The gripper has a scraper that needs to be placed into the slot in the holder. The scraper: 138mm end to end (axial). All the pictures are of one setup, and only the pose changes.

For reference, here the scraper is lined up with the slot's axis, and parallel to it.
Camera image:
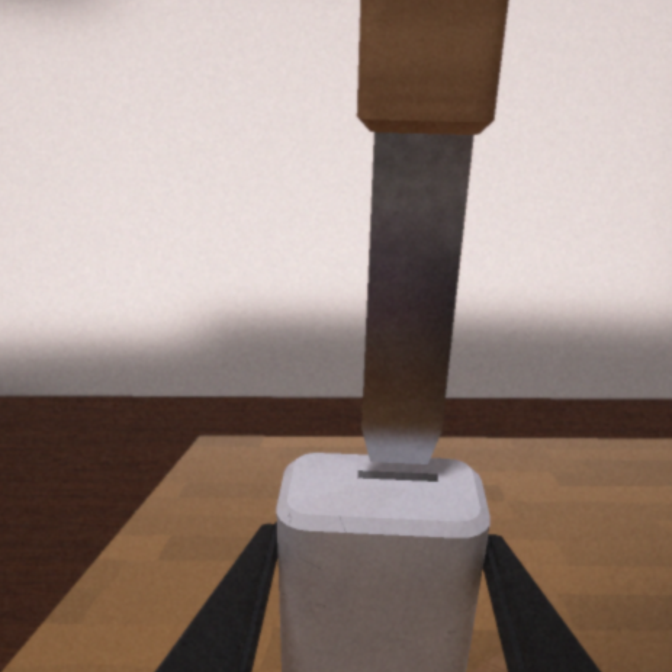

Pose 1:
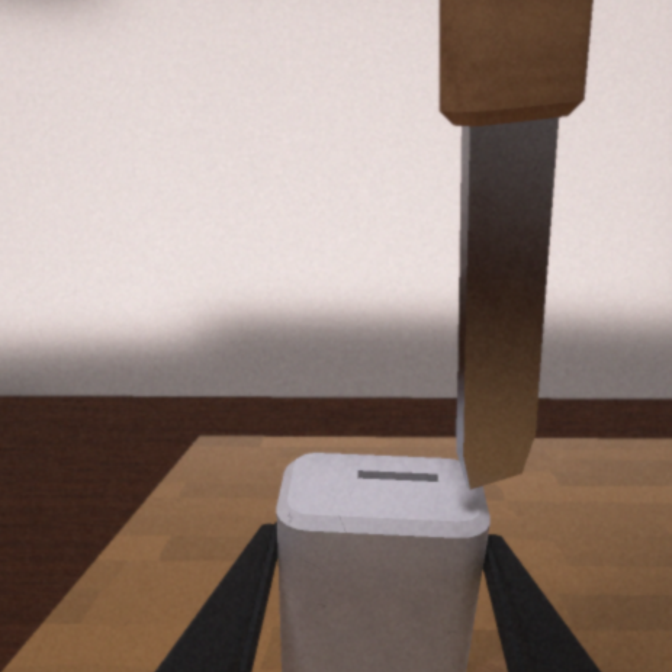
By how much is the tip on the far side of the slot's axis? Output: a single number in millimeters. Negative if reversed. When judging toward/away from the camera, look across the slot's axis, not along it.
-7.0
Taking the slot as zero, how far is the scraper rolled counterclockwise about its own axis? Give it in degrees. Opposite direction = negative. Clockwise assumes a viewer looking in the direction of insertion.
+27.0
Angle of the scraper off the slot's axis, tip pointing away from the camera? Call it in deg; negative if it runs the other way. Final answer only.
-1.5
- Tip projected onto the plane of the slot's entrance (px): (490, 507)

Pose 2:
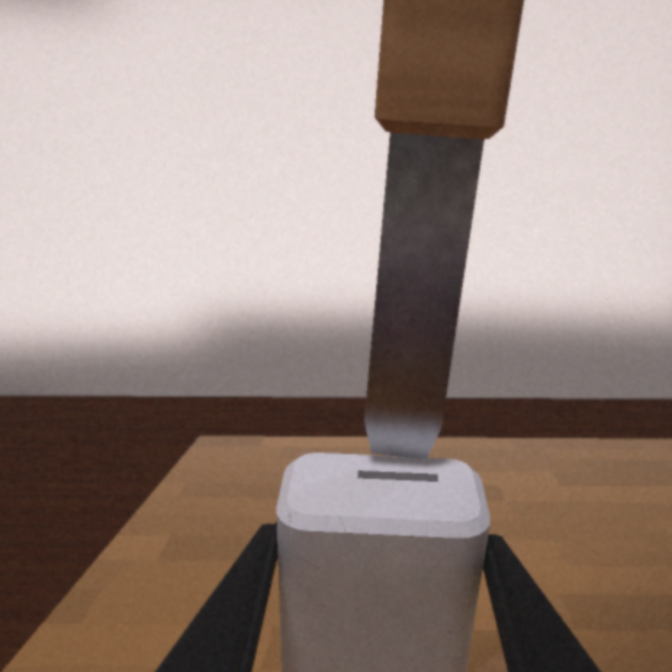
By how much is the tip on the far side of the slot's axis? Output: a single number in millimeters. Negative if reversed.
+4.4
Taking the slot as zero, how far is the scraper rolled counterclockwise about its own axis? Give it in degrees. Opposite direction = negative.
-2.5
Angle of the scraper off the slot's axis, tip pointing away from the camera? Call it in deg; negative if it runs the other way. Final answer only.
-2.3
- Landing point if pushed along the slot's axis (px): (398, 464)

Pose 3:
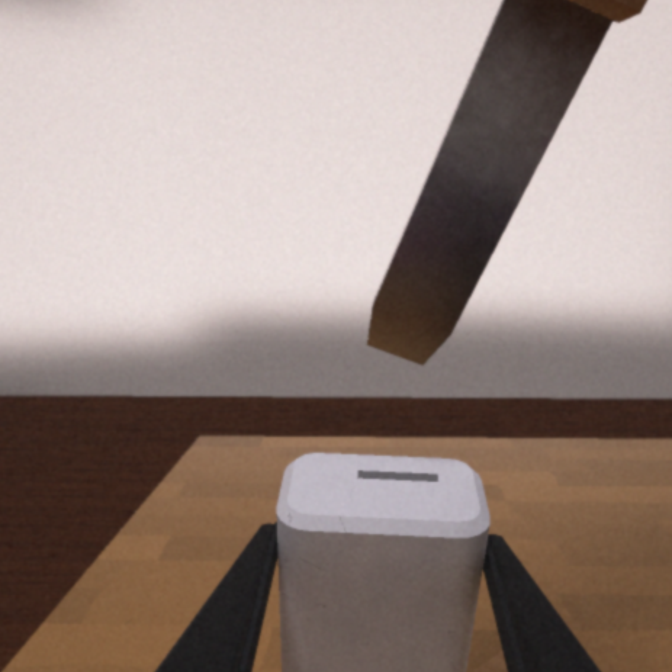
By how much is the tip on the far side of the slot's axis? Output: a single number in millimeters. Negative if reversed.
+3.9
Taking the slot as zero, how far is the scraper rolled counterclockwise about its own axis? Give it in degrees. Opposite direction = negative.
0.0
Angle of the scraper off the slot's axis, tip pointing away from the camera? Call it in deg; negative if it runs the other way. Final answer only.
+3.2
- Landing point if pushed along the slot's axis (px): (387, 465)
